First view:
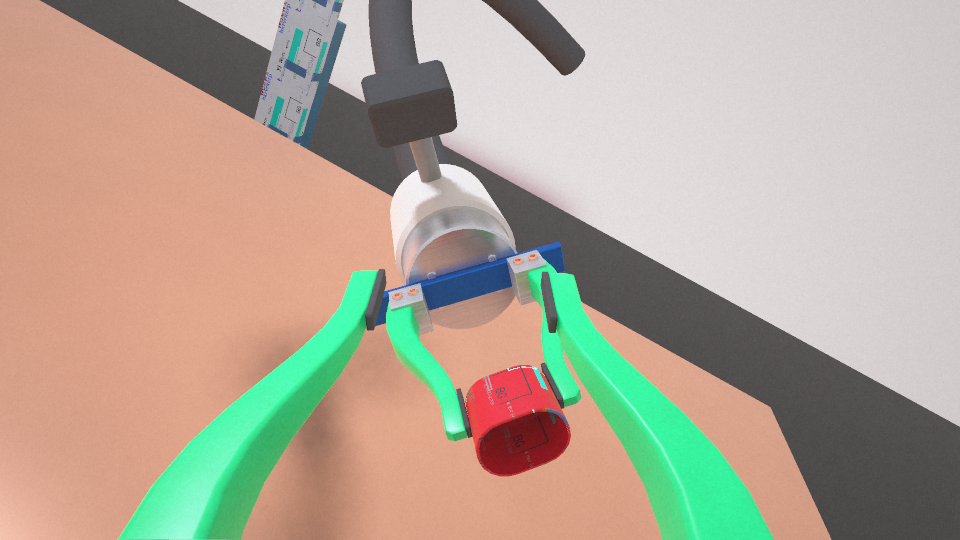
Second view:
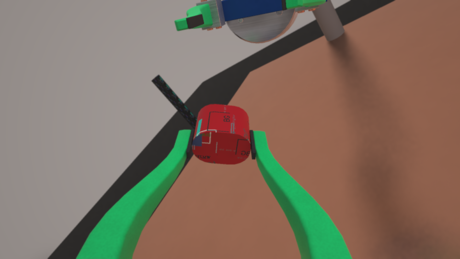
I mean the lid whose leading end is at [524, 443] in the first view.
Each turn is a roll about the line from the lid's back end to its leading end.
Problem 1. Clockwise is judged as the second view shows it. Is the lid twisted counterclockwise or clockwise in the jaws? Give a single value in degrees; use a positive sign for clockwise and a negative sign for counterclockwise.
5

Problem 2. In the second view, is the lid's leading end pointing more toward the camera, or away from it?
away

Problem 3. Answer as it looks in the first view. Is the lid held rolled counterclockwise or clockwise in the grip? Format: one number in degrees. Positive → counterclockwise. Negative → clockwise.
5

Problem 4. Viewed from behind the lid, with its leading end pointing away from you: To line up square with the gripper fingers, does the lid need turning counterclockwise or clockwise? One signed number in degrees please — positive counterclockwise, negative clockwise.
5
